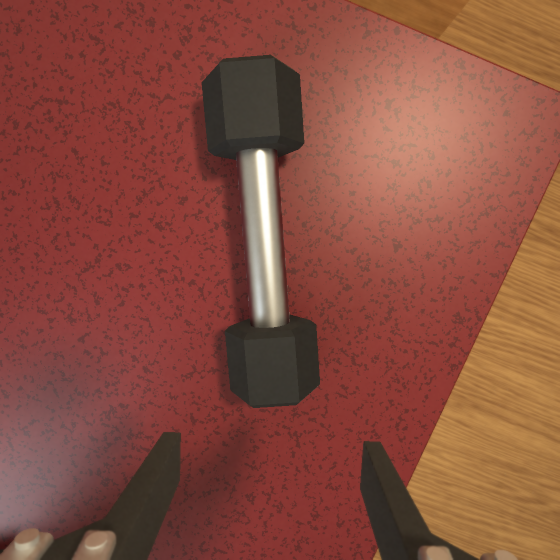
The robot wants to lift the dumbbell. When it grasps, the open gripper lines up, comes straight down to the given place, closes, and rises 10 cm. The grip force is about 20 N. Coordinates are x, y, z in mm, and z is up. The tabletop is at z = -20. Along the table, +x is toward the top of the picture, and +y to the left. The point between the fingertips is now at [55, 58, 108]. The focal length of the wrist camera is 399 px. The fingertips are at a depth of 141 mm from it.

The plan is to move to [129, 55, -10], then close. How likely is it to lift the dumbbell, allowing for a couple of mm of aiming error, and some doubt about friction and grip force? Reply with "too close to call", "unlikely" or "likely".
likely
